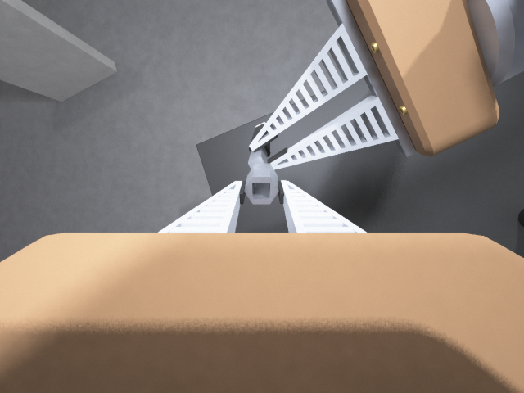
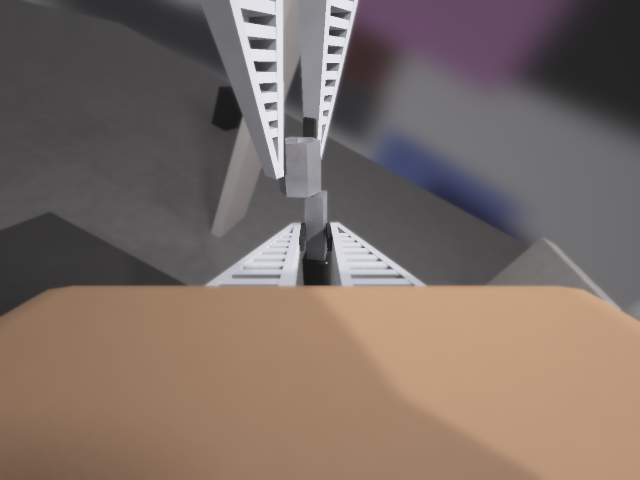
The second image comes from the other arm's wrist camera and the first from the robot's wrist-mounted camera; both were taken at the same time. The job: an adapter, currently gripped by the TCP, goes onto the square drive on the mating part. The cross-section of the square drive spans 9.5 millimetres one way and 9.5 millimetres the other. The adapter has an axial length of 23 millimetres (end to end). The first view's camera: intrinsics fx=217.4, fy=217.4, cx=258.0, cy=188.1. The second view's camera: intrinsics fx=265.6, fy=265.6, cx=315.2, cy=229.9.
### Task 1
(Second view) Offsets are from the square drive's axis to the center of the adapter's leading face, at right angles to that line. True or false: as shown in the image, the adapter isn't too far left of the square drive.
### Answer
False
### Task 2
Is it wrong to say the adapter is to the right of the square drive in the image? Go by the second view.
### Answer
Yes
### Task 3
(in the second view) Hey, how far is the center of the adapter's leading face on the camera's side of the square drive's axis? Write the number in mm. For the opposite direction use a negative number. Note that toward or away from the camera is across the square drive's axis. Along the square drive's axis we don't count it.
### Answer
-1.4
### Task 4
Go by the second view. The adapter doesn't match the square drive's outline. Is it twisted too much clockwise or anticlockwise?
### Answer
clockwise
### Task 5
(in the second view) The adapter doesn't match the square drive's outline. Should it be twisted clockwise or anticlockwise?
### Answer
anticlockwise
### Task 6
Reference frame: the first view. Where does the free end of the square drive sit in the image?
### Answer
[257, 165]
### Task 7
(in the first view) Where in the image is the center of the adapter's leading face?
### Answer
[262, 175]
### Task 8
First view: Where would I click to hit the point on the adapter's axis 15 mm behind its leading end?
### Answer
[261, 184]
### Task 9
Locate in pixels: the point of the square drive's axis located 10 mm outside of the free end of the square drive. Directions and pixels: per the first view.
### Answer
[256, 171]
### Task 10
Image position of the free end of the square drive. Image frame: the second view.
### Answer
[315, 193]
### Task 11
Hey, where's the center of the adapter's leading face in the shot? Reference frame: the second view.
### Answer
[300, 191]
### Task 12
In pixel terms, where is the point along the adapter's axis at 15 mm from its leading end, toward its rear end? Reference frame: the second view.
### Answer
[298, 159]
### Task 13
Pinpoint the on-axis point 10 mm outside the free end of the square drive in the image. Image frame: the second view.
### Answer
[314, 172]
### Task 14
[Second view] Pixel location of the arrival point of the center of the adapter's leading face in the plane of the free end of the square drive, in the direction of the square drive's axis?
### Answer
[300, 193]
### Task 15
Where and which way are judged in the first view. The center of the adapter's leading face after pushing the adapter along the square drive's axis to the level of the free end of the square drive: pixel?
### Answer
[262, 175]
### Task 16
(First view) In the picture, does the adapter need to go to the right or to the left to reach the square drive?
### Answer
It needs to go to the left.
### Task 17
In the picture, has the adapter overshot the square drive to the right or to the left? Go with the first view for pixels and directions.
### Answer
It has overshot to the right.
